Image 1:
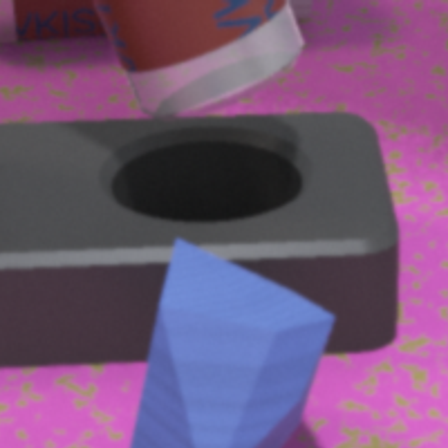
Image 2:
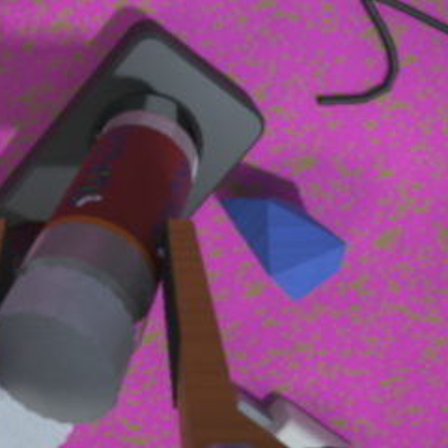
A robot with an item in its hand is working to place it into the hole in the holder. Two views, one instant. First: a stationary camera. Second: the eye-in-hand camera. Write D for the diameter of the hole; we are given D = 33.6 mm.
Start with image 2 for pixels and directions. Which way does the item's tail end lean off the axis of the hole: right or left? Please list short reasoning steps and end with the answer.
Leading end at (149, 151)
50 mm back along its center line: (93, 272)
If it were straight, that would be at (165, 245)
The difference has a component of 76.3 px left
At about 4.41 px/mm, that's 76.3 / 4.41 = 17.3 mm
Its tail end leans asin(17.3 / 50) = 20° that way, so its leading end points right
Final answer: left
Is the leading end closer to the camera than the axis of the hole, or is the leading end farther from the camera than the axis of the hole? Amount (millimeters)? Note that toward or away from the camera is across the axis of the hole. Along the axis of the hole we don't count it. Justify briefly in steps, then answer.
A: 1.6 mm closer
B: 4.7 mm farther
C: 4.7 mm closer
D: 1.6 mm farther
Image 2: leading end at (149, 151), hole at (145, 146)
Image 1: leading end at (225, 85), hole at (206, 172)
Let g be the gap along the axis, d the offset away from image 2's camera, and s the offset to the right in image 2
s ≈ 1.0 mm
In image 2 it looks 1.6 mm out along the axis: 0.4 g + 0.91 d - 0.01 s = 1.6
In image 1 it looks 14.4 mm out along the axis: 0.9 g - 0.33 d - 0.29 s = 14.4
Solving: g = 14.6 mm, d = -4.7 mm
Final answer: C
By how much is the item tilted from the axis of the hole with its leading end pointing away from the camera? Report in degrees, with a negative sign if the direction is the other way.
-7
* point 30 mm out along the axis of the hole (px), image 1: (198, 4)
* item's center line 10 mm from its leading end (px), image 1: (203, 30)
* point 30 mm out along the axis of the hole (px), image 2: (152, 191)
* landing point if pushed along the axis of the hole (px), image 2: (145, 132)
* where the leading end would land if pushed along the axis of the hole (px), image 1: (228, 164)
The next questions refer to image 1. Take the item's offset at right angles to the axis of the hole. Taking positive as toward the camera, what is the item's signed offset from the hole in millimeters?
-2.9 mm
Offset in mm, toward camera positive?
-2.9 mm
